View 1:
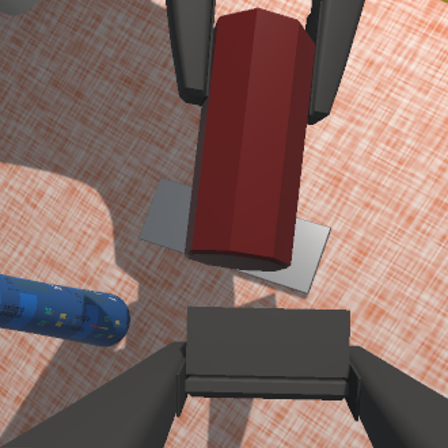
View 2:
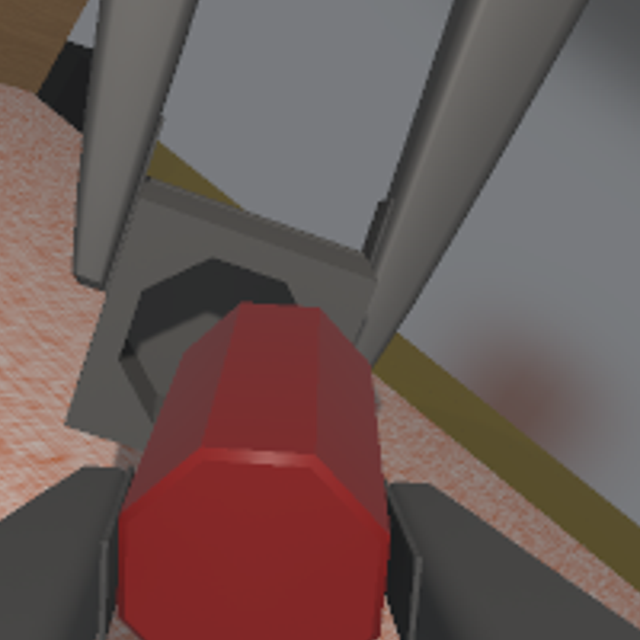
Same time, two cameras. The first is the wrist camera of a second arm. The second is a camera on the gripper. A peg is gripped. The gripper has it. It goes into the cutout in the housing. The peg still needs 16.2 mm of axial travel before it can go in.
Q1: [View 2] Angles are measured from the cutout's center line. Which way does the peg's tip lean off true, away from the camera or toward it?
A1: Away
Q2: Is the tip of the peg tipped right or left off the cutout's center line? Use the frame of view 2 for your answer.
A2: Right
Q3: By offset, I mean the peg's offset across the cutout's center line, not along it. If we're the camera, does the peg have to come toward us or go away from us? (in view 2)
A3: toward us
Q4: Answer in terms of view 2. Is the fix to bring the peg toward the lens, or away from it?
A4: Toward the lens, 3 mm.
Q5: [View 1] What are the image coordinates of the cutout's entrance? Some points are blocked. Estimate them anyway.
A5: [266, 311]
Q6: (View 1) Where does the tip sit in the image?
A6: [236, 263]
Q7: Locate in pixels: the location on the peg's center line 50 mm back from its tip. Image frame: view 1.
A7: [253, 118]
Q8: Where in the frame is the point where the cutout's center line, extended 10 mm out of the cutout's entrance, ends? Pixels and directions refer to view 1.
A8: [267, 282]
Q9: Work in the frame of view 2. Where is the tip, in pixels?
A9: [274, 393]
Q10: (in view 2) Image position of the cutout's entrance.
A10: [218, 355]
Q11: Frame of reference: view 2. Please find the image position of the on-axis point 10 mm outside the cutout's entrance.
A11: [218, 371]
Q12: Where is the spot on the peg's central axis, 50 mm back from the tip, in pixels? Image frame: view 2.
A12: [261, 496]
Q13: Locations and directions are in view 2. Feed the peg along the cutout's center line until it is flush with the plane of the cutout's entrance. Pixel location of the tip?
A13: [271, 366]
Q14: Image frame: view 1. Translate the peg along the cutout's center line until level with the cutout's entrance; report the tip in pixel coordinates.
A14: [235, 310]
